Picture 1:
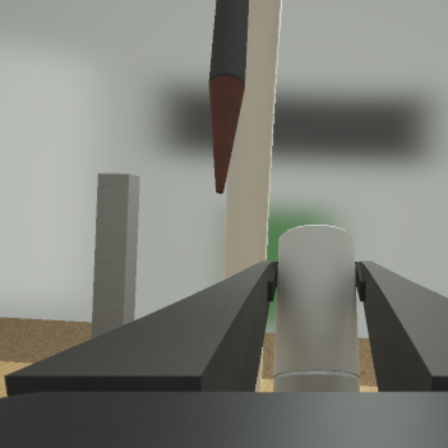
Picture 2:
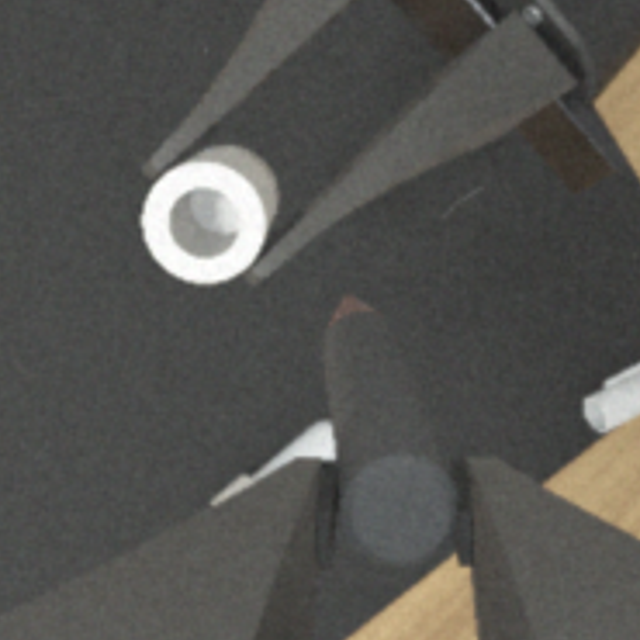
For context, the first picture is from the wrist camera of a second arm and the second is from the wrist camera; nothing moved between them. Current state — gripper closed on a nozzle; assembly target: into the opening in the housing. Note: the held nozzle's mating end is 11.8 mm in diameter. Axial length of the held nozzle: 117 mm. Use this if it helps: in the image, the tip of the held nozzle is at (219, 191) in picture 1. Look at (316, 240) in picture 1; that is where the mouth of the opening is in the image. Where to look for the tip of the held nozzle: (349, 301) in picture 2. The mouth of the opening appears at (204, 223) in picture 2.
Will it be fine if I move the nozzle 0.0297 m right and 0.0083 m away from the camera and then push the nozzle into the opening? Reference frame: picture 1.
Yes. It's already straight, so go ahead.
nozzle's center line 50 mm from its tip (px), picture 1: (228, 62)
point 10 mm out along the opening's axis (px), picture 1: (316, 211)
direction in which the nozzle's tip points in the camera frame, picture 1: [0.03, 0.90, -0.43]
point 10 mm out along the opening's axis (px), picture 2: (198, 230)
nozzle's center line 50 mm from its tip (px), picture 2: (364, 361)
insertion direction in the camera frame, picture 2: [-0.05, -0.20, 0.98]
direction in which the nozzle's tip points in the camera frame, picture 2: [-0.09, -0.20, 0.97]
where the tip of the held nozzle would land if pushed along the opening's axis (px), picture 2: (348, 291)
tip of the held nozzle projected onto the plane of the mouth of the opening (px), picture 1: (216, 224)
